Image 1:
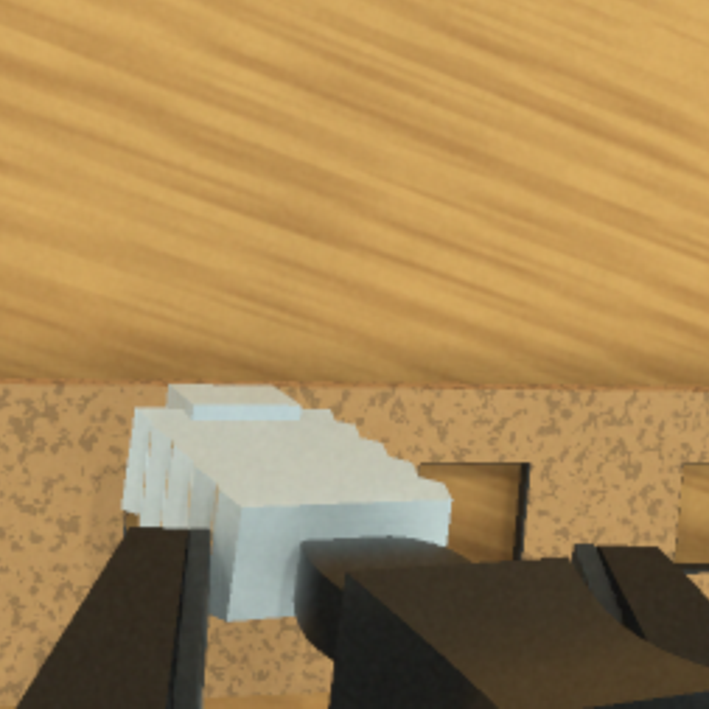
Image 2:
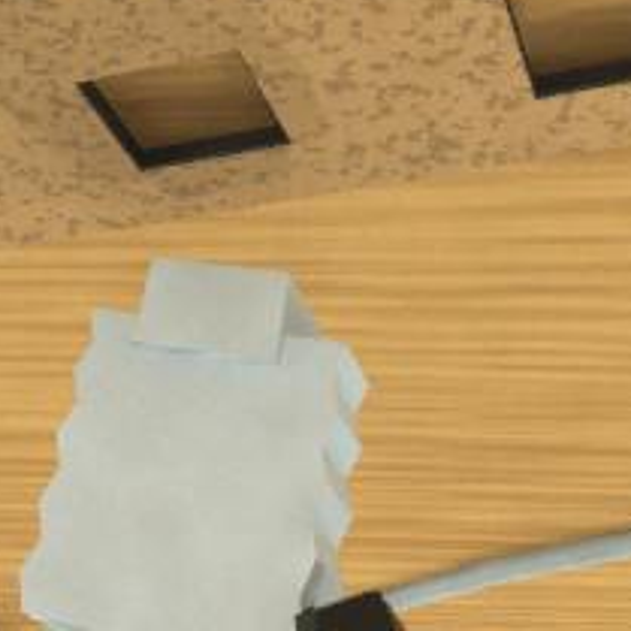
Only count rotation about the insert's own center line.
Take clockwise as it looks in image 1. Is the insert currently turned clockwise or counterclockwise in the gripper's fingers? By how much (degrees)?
clockwise, 7 degrees

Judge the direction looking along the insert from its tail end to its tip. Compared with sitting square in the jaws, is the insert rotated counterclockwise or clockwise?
clockwise
